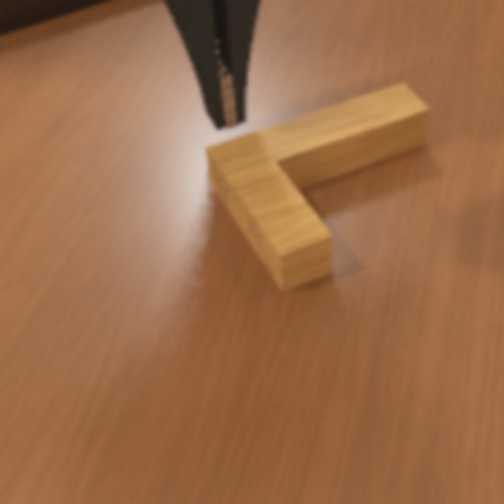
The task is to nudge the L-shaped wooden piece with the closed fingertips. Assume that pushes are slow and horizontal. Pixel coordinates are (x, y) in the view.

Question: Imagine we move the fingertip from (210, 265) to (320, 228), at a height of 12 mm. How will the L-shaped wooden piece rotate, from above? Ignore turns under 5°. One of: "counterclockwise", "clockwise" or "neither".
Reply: counterclockwise
